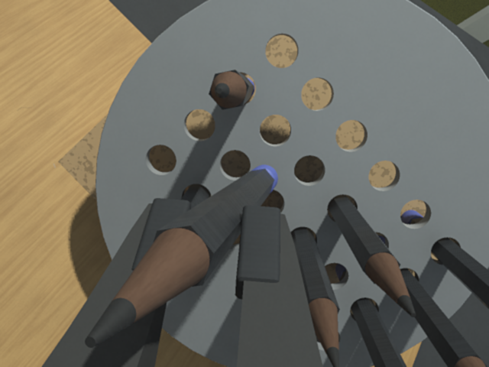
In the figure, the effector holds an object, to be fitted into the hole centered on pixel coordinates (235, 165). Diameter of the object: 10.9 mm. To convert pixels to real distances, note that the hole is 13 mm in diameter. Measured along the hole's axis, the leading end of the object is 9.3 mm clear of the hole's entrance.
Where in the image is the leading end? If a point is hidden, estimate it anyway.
[264, 178]
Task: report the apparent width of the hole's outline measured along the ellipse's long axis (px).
31 px
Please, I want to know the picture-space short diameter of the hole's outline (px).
30 px
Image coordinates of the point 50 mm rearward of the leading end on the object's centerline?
[242, 199]
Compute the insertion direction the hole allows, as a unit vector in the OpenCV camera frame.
[0.03, -0.23, 0.97]
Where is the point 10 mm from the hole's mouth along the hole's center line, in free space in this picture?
[233, 169]
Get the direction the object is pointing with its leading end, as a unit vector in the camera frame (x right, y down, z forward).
[0.16, -0.13, 0.98]
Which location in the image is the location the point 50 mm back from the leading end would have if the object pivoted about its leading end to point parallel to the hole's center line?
[266, 216]
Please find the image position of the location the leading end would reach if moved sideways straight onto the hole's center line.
[233, 169]
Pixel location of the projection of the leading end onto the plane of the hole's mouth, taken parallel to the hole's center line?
[264, 173]
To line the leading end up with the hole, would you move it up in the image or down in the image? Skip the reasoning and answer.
up
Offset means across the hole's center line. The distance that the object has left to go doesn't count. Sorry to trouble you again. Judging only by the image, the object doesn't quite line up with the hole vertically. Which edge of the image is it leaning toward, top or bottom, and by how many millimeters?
Bottom, 3 mm
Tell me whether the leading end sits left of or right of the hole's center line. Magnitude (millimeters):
right, 12 mm
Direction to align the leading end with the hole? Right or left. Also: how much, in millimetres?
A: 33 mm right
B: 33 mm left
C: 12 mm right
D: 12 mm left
D
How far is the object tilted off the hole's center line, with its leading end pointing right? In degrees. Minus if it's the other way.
8
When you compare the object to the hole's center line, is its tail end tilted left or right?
left
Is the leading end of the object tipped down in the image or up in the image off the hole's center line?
down
